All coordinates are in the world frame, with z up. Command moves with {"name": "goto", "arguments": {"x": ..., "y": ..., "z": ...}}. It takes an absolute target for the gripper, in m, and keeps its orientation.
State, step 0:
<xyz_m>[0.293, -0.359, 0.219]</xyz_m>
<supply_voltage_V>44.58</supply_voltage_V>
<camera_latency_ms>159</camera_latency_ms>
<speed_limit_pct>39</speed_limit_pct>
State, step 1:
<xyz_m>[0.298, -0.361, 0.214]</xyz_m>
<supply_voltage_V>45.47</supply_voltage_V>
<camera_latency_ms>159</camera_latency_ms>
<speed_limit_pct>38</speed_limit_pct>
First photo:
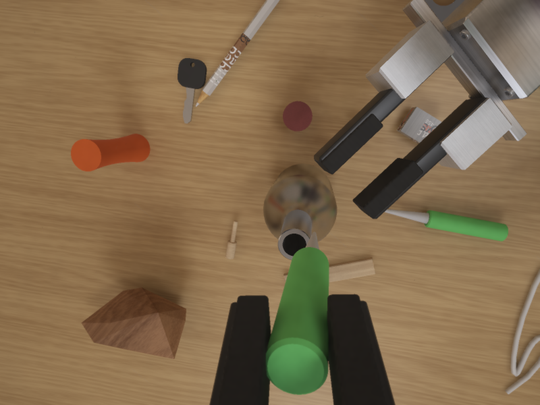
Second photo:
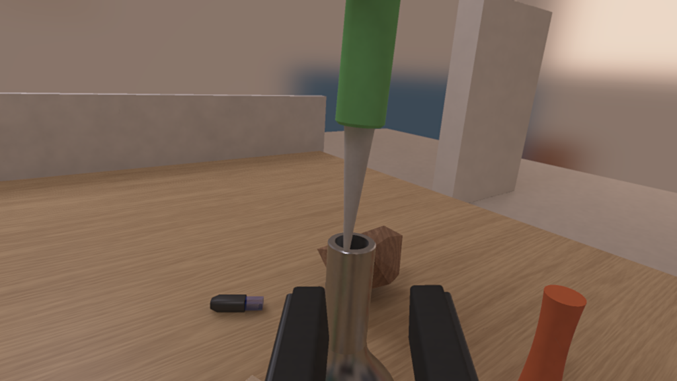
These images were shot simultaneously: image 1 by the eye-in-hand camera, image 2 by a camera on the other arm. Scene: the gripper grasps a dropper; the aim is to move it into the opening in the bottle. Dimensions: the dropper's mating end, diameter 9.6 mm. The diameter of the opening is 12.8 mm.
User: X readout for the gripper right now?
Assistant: 0.298 m
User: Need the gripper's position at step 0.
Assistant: [0.293, -0.359, 0.219]
